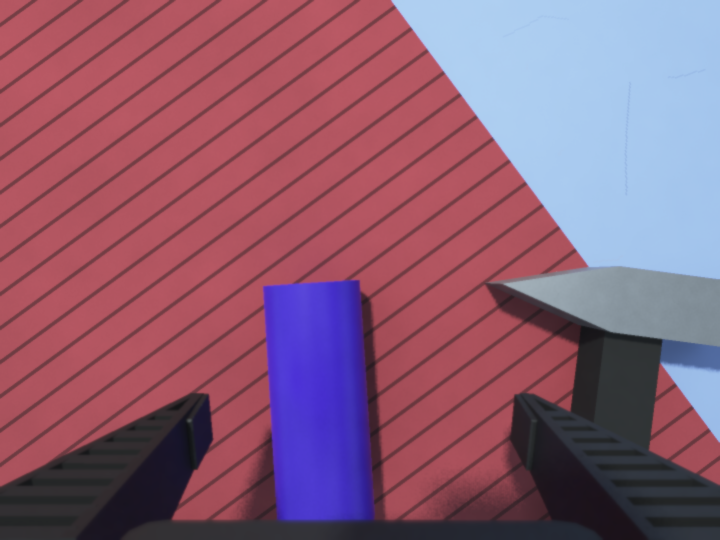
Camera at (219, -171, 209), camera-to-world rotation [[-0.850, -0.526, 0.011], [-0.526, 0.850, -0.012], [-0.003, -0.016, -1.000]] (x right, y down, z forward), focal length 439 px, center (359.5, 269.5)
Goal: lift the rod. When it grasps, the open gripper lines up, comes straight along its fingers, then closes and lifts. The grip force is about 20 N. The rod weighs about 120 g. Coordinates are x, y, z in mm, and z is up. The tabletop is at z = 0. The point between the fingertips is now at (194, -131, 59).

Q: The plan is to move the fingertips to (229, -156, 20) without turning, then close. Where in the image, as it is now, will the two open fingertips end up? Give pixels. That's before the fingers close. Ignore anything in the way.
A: (204, 295) and (441, 295)

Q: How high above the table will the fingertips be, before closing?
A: 20 mm

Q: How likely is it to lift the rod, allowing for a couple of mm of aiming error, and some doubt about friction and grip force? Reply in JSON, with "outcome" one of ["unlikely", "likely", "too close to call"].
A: {"outcome": "likely"}

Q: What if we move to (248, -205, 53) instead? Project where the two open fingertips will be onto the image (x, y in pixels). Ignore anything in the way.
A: (200, 153) and (484, 152)

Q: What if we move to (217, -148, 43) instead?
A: (198, 332) and (468, 332)
